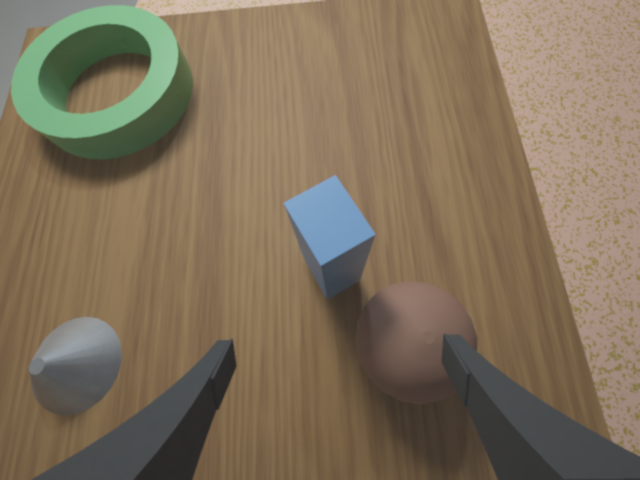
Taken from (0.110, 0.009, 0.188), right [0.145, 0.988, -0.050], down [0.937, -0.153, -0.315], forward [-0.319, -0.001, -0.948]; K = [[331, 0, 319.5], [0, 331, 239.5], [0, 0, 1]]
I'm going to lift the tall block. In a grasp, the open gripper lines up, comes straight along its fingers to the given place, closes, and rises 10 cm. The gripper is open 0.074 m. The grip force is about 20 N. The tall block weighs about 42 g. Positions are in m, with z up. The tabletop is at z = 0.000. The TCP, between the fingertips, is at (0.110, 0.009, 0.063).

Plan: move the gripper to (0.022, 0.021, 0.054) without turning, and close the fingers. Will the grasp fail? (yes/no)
yes
